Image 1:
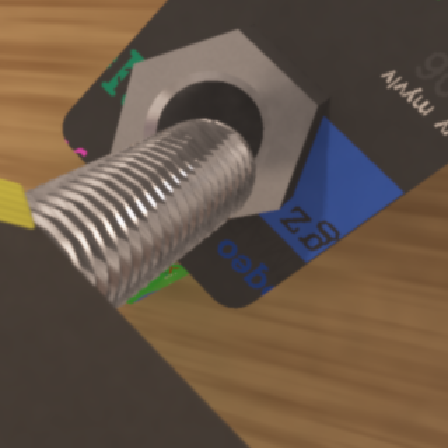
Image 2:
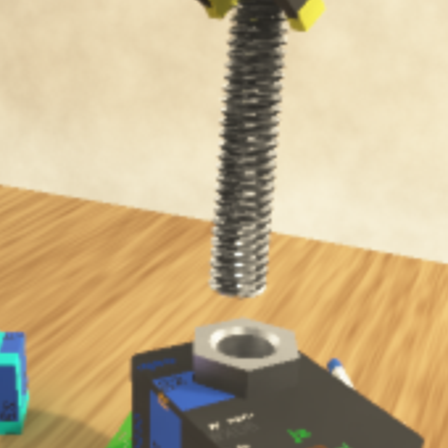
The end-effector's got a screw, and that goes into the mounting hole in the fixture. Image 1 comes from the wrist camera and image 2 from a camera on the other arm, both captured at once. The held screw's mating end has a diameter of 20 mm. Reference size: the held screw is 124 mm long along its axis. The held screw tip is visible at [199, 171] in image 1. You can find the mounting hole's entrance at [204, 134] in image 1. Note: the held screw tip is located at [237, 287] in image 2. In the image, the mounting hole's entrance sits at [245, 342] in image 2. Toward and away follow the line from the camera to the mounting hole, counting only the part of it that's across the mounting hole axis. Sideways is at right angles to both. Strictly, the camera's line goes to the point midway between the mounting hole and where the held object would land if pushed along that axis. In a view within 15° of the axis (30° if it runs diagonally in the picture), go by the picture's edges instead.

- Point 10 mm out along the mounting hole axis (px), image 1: [188, 143]
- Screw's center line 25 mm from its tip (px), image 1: [149, 202]
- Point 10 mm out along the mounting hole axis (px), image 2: [247, 316]
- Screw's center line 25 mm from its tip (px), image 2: [242, 217]
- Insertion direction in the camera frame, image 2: [-0.12, 0.92, 0.37]
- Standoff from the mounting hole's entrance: 23 mm
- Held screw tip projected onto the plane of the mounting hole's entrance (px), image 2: [233, 348]
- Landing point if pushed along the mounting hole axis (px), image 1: [236, 149]

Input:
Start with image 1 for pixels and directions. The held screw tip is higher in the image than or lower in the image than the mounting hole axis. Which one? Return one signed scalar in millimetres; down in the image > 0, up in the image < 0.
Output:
6

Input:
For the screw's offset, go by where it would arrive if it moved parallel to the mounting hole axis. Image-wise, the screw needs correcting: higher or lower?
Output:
Higher

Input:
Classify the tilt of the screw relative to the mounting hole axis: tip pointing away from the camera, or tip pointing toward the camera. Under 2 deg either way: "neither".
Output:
neither

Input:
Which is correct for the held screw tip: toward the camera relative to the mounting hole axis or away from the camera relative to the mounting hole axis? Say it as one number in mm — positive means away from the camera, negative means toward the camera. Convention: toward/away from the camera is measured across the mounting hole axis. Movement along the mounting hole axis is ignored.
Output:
-4

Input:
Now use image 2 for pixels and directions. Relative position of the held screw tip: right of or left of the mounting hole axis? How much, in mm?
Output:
4 mm left

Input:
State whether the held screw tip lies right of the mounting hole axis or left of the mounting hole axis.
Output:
Left
